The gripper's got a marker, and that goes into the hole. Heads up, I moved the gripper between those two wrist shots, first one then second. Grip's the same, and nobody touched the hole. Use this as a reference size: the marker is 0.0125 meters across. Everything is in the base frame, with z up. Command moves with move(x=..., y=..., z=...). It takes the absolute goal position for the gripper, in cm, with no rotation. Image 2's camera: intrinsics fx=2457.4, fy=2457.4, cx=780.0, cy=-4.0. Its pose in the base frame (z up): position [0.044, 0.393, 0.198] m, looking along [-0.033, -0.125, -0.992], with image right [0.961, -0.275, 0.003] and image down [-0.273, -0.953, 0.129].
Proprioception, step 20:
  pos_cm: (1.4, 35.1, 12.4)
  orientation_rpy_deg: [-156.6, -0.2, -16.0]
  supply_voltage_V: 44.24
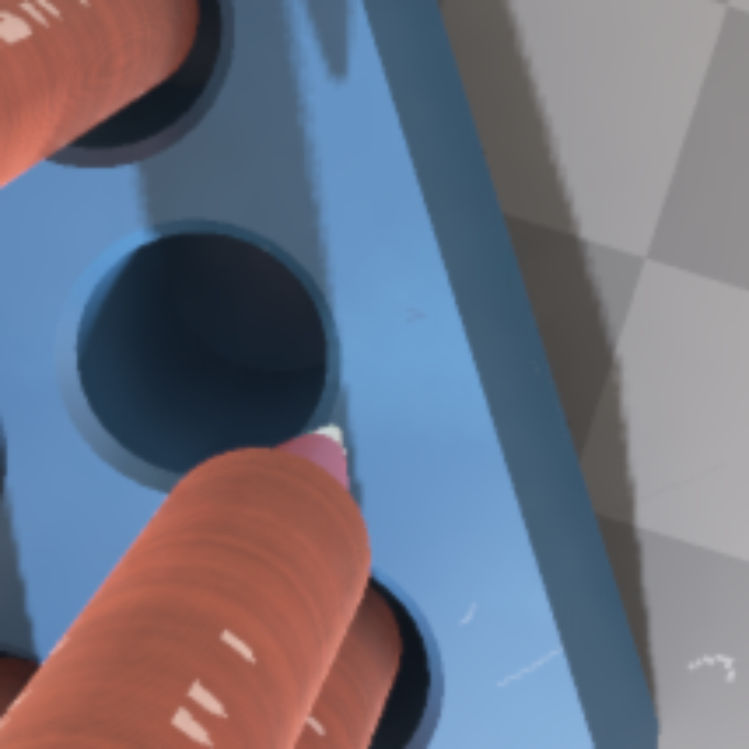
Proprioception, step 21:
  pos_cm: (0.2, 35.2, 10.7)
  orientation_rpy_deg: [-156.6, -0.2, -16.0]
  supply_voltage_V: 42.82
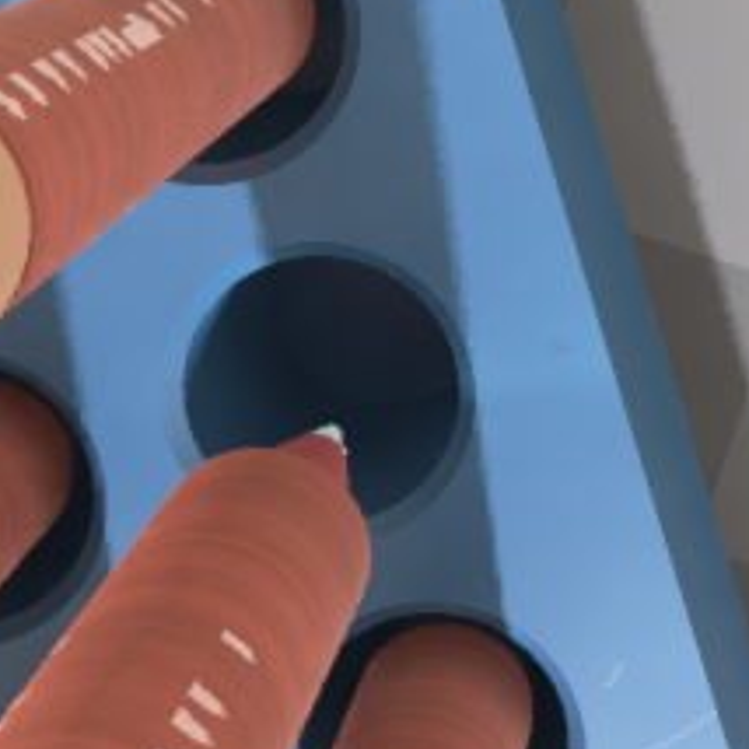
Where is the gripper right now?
(0.2, 35.2, 10.7)
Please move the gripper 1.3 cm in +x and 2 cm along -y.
move(x=1.5, y=33.2, z=10.7)
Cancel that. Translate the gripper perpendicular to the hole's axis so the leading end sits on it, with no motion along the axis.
move(x=0.1, y=35.4, z=10.7)
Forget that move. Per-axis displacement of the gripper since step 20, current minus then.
(-1.2, 0.1, -1.7)
